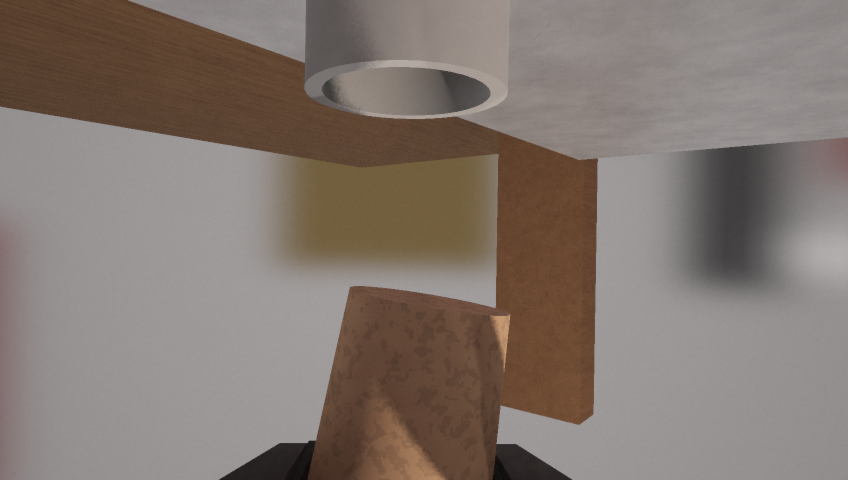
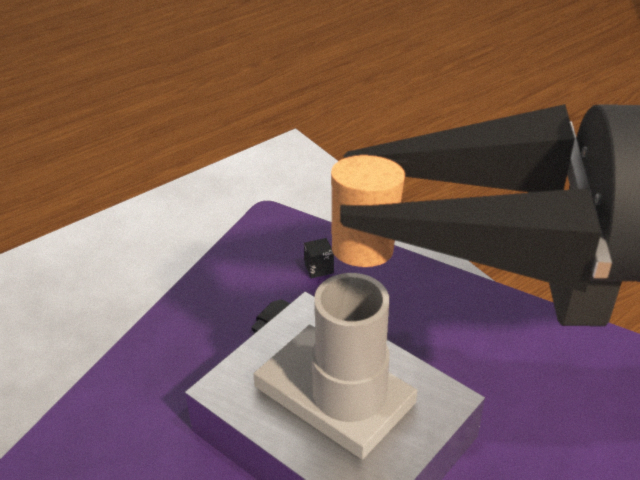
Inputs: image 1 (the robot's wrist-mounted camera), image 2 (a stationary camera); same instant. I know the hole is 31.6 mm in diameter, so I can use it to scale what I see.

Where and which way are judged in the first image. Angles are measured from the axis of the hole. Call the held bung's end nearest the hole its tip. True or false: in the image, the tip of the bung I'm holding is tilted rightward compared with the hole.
True
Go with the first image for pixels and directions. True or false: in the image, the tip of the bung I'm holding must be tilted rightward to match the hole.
False
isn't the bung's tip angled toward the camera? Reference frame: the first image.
no
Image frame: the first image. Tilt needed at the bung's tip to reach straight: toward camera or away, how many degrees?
Toward, 2°
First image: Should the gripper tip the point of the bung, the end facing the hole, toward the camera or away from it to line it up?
Toward the camera
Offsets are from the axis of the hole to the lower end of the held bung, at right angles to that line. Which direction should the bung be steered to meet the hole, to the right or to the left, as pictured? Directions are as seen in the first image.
It should be steered to the left.
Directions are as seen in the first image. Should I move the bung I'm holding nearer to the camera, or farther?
I should move it farther.
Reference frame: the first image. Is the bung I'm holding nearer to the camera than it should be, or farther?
It's nearer than it should be.
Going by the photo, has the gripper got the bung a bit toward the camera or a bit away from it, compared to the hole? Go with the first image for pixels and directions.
A bit toward the camera, 4.5 mm.
